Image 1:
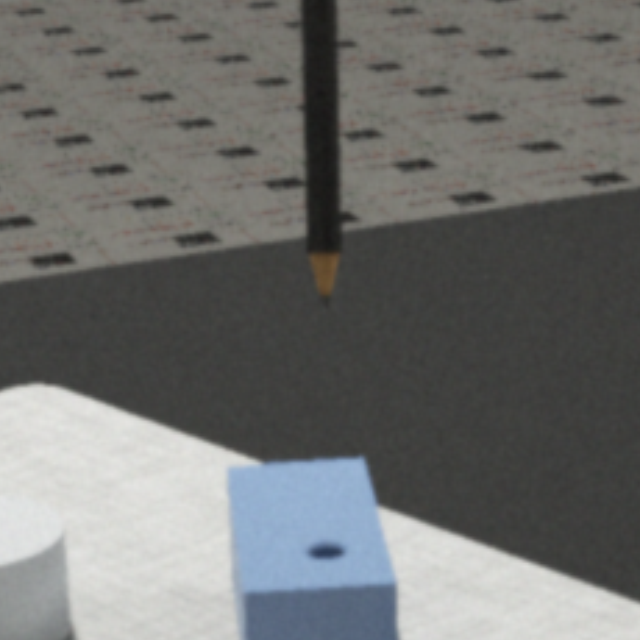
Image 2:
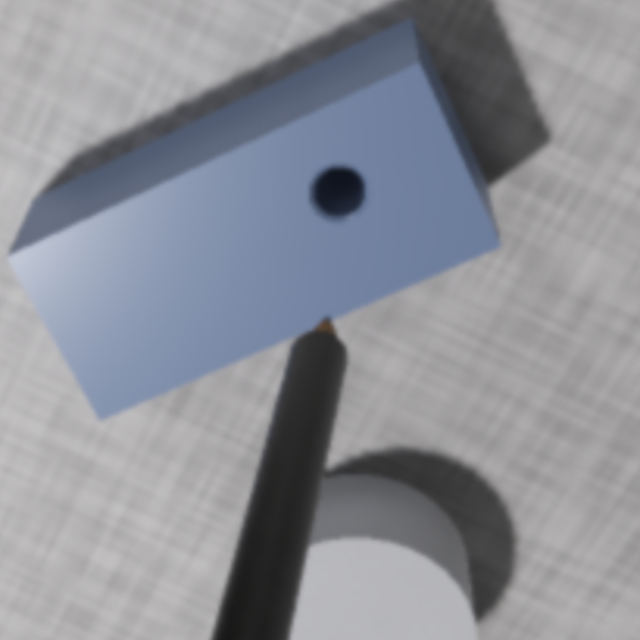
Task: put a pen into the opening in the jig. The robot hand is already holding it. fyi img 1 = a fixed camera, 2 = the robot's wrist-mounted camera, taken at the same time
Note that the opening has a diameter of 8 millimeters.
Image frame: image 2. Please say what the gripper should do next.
Tilt the pen's tail end 5.3 deg to the right, pivoting on its leading end. Shift the pen 2 mm to the right and 1 mm away from the viewer. Then guide it straight in.
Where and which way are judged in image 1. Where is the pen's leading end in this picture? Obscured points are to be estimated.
(325, 307)
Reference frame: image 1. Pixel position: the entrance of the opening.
(325, 550)
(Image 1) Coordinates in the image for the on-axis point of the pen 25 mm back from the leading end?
(322, 184)
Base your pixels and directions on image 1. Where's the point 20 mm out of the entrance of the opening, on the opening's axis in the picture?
(323, 462)
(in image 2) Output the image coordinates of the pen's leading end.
(328, 319)
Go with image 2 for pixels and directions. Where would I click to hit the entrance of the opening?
(339, 193)
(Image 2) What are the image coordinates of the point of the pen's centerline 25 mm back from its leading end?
(306, 406)
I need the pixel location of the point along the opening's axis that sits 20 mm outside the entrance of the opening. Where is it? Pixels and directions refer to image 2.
(339, 237)
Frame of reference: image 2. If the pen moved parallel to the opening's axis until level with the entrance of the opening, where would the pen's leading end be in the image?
(329, 187)
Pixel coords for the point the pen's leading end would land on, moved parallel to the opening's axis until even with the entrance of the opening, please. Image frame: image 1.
(332, 548)
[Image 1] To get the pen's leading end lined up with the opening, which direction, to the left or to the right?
left
